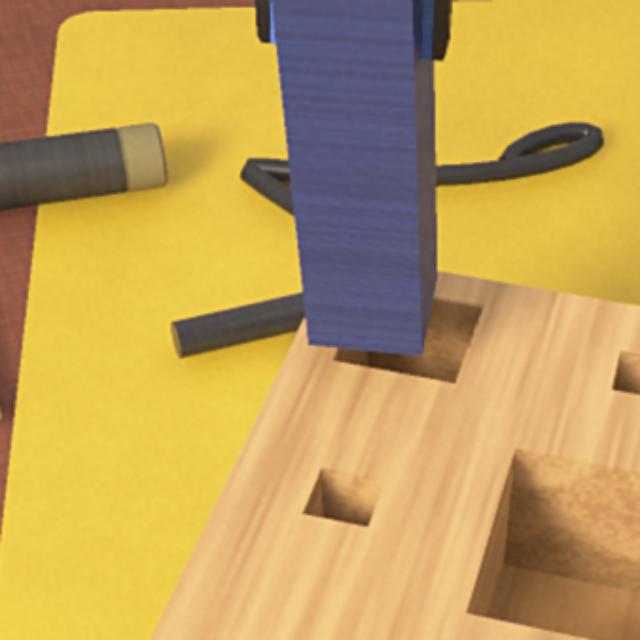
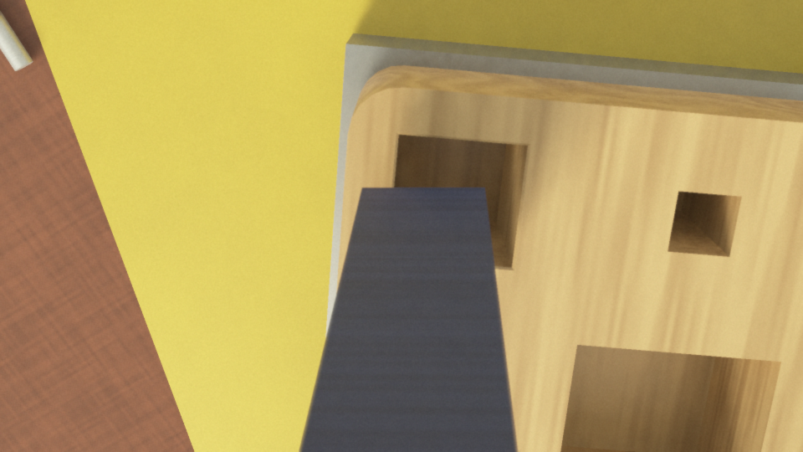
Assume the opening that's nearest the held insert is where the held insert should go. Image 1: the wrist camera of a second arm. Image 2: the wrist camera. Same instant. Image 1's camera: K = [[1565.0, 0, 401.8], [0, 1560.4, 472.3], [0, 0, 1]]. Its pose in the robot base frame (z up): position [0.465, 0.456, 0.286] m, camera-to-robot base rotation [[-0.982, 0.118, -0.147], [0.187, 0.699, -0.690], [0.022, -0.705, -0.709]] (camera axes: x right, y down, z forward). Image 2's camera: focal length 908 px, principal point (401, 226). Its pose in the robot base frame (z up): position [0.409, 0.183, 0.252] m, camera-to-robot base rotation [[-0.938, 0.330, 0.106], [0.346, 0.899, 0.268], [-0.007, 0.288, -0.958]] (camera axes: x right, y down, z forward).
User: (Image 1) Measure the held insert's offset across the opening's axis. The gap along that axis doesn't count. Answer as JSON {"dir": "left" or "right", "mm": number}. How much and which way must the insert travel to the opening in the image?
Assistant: {"dir": "right", "mm": 7.0}

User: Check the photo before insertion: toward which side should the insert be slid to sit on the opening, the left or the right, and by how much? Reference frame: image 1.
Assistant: The right, 7.0 mm

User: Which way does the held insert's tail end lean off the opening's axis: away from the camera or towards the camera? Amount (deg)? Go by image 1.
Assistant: 5.4 degrees towards

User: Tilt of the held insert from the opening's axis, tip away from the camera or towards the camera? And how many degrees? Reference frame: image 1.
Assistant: 5.4 degrees away

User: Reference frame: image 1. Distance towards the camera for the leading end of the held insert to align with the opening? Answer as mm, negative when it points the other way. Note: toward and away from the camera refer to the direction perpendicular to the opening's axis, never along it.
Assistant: -4.2

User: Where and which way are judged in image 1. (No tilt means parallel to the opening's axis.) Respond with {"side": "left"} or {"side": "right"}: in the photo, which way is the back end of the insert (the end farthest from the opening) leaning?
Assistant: {"side": "left"}

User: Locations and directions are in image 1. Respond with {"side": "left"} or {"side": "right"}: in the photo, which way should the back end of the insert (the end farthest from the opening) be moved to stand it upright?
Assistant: {"side": "right"}

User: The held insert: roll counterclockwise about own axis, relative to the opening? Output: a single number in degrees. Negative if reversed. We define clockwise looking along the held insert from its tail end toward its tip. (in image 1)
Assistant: 5.8

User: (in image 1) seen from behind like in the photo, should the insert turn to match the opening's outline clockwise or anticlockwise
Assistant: clockwise

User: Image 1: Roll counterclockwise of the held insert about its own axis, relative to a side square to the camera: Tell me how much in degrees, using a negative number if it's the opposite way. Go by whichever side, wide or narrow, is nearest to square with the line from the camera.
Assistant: -11.7
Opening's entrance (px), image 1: (410, 332)
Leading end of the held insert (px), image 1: (374, 310)
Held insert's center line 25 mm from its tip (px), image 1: (368, 208)
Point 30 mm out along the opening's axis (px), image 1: (414, 205)
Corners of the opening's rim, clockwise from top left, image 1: (367, 285), (482, 305), (455, 382), (334, 359)
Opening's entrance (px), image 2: (456, 202)
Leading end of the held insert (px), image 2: (423, 243)
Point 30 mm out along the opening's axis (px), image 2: (466, 254)
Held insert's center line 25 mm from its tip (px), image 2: (420, 309)
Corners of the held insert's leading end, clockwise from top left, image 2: (361, 187), (484, 187), (482, 297), (365, 297)
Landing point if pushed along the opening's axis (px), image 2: (422, 229)
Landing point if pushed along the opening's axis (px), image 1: (373, 345)
